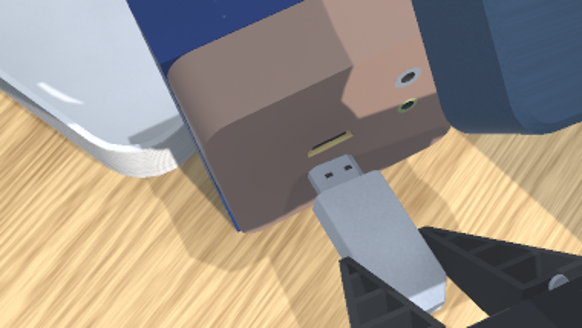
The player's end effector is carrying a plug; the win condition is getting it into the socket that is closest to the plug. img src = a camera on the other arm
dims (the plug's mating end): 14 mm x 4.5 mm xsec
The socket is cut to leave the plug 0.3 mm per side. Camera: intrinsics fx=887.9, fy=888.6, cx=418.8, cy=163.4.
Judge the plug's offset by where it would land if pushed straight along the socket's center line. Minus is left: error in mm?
-3.1 mm
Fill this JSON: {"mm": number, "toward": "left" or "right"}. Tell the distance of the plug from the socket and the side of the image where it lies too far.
{"mm": 3.1, "toward": "left"}
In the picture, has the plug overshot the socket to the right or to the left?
It has overshot to the left.
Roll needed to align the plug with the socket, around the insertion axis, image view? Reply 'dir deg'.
ccw 15
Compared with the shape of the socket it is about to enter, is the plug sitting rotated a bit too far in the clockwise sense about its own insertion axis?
Yes
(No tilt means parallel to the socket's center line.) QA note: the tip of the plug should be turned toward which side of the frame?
Right
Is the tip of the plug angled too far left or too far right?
Too far left
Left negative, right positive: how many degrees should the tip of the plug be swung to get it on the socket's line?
2°
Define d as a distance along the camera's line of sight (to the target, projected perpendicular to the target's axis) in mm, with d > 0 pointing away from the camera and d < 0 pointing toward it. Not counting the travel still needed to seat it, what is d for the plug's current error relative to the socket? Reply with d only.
-3.5
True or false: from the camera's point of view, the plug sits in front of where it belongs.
True
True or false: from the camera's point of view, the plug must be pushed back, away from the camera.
True
